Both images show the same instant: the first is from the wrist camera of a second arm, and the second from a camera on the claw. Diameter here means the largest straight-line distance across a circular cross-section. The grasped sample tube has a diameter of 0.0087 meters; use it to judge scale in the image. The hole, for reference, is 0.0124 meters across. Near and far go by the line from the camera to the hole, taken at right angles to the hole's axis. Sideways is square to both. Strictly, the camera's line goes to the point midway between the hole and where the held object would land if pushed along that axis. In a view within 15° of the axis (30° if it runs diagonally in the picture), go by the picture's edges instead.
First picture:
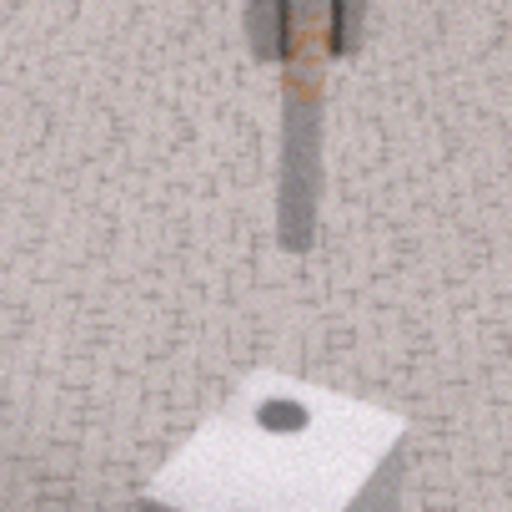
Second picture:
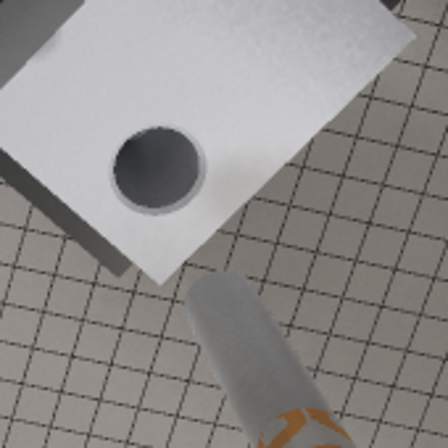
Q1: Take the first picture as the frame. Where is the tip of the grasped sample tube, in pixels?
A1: x=295, y=244
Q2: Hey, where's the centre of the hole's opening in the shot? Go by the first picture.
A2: x=283, y=414
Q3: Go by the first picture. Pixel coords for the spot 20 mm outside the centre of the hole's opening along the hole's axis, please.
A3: x=287, y=340
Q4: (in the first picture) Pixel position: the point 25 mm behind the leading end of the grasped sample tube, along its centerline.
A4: x=301, y=134
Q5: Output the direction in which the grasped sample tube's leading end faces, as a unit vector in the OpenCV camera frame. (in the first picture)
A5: [-0.05, 0.82, 0.57]
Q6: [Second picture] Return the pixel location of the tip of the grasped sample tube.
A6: x=219, y=300
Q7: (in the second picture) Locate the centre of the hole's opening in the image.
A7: x=157, y=169
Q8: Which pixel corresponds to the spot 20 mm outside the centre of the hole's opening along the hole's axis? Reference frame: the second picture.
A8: x=187, y=219
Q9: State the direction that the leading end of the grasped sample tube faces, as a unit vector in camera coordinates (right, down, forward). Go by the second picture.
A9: [0.00, -0.31, 0.95]
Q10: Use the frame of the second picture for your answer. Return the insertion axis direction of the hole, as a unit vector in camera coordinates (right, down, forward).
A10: [0.00, -0.31, 0.95]
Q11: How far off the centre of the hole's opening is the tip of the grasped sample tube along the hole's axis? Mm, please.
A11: 43.1 mm
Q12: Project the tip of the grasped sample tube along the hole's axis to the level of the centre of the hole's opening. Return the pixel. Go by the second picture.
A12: x=150, y=178
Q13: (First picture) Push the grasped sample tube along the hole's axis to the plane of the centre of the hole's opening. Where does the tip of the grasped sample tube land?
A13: x=286, y=409
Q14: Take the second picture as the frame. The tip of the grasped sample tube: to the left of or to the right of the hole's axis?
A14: Left
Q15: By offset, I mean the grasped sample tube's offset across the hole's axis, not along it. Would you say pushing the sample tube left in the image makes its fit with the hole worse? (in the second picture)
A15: Yes
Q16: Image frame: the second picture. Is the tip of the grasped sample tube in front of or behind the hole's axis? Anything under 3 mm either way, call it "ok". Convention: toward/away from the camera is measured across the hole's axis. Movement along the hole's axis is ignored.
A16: ok
